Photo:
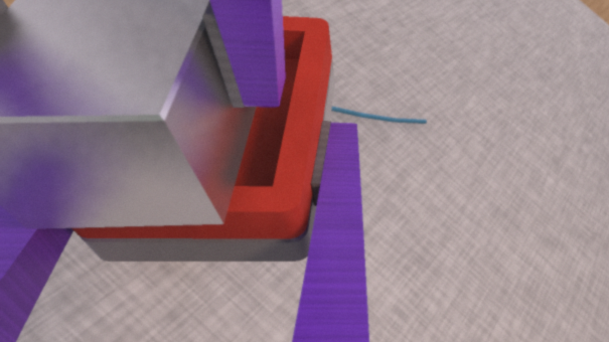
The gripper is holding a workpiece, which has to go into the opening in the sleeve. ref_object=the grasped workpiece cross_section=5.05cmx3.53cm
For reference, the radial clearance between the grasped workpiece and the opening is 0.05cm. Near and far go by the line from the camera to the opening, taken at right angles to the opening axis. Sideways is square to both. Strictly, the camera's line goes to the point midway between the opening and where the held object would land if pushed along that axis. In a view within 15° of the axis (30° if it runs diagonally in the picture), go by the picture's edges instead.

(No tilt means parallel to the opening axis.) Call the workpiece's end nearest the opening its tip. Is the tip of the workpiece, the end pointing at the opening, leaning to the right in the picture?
Yes
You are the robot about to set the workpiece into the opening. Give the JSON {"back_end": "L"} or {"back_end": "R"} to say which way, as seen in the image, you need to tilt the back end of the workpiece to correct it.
{"back_end": "R"}
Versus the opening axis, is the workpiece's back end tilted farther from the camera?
yes
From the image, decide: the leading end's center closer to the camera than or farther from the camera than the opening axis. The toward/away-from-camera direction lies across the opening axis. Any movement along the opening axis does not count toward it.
closer
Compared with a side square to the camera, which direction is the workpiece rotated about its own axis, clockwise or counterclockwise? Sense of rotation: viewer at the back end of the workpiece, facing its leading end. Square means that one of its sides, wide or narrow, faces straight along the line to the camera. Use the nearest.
clockwise
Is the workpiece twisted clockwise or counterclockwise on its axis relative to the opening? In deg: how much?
0°
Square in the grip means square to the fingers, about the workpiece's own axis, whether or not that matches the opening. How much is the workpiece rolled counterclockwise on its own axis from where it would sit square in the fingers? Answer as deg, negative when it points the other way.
0
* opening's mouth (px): (212, 96)
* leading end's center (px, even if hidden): (169, 128)
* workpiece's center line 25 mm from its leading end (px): (116, 36)
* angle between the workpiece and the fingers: 4°
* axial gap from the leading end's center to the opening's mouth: 1.8 mm
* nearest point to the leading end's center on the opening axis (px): (210, 90)
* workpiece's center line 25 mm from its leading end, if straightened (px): (124, 38)
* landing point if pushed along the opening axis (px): (172, 133)
